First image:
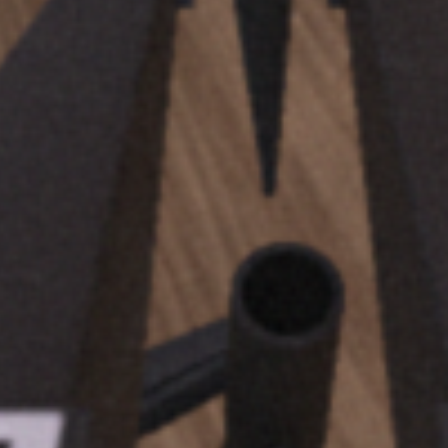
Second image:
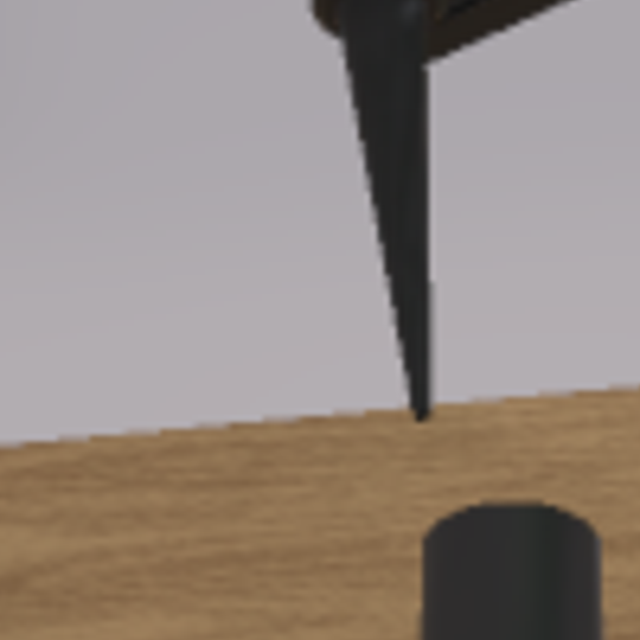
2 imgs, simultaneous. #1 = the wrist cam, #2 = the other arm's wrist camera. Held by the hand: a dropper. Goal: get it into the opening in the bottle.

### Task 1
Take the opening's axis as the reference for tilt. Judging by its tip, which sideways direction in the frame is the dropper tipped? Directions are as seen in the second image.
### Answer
Right
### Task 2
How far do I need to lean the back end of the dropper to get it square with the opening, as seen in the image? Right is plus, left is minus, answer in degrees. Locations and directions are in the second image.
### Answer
6°
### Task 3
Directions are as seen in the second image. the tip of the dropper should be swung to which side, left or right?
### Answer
left
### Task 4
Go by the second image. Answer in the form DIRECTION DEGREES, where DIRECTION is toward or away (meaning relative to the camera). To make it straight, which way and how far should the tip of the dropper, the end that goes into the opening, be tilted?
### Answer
toward 2
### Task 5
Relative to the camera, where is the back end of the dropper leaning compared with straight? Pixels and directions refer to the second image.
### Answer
Toward the camera
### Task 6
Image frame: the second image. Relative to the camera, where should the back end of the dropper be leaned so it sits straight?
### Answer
Away from the camera
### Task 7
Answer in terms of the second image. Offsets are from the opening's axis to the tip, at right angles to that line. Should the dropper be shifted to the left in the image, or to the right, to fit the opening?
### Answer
It should be shifted to the right.
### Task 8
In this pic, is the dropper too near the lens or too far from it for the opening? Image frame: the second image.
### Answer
Too near
